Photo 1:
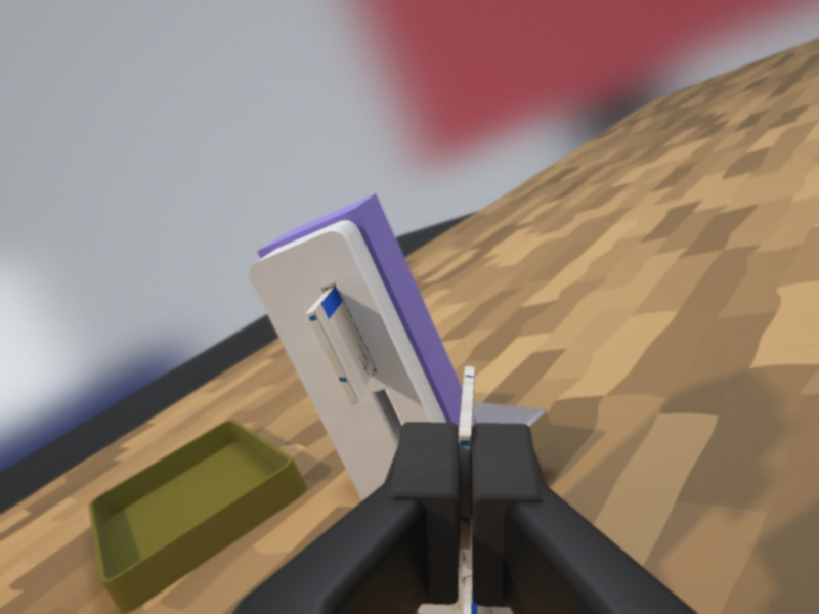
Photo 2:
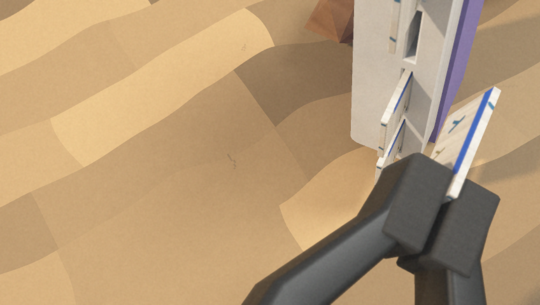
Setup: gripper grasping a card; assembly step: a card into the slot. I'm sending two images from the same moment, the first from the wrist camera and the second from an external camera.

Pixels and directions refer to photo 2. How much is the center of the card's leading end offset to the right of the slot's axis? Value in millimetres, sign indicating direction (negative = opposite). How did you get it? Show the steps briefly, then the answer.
Leading end at (473, 103), slot at (412, 37)
Gap along the axis ≈ 17.4 mm
Pushed straight in, it lands at (495, 52)
Its miss has a component of 81.4 px to the right
Scale that way ≈ 3.63 px/mm
Offset = 81.4 / 3.63 = 22.4 mm
So: +22.4
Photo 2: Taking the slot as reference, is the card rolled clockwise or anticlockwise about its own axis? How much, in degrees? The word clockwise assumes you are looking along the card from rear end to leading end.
22° clockwise
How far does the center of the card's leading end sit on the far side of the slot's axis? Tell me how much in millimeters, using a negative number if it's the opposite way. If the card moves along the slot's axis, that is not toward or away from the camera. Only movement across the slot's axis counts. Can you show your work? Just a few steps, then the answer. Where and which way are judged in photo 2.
Photo 2: leading end at (473, 103), slot at (412, 37)
Photo 1: leading end at (469, 415), slot at (398, 432)
Let g be the gap along the axis, d the offset away from photo 2's camera, and s the offset to the right in photo 2
s ≈ 22.4 mm
In photo 2 it looks 9.1 mm out along the axis: 0.83 g + 0.55 d - 0.03 s = 9.1
In photo 1 it looks 14.6 mm across the axis (right is positive): 0.52 d + 0.85 s = 14.6
Solving: g = 17.4 mm, d = -8.5 mm
So: -8.5
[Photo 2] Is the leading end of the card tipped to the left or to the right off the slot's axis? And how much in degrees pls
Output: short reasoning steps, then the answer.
Leading end at (473, 103)
20 mm back along its center line: (446, 166)
If it were straight, that would be at (446, 166)
The difference has a component of 0.0 px to the left
At about 4.02 px/mm, that's 0.0 / 4.02 = 0.0 mm
Its rear end leans asin(0.0 / 20) = 0° that way
So: 0°
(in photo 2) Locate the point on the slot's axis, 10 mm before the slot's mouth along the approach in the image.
(399, 64)
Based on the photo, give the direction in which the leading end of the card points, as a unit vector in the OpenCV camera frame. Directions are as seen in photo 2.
[0.43, -0.82, 0.37]
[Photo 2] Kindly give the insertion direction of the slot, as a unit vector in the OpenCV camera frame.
[0.43, -0.82, 0.37]
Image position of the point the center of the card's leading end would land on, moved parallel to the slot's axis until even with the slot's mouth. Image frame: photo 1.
(471, 384)
